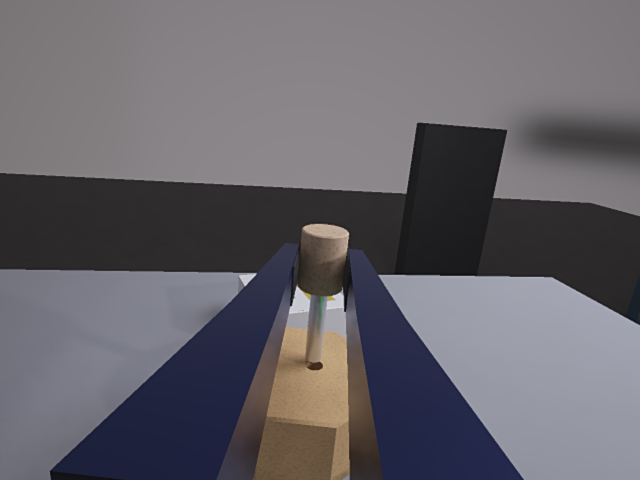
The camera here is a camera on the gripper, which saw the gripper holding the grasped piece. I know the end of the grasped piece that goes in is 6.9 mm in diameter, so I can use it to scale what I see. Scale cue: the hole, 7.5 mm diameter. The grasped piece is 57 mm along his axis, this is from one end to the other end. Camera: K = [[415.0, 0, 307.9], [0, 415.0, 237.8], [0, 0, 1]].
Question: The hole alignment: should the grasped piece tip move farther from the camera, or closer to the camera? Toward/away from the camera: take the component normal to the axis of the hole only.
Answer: Closer
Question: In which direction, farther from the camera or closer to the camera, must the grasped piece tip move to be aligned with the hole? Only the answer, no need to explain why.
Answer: Closer
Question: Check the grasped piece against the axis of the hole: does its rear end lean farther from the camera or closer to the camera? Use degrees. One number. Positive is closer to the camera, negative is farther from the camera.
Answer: 0
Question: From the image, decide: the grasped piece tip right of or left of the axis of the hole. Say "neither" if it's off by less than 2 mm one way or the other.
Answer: neither
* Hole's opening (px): (314, 365)
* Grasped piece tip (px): (312, 360)
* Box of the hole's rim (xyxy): [305, 360, 323, 370]
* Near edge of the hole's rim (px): (313, 370)
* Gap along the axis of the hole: 1.1 mm
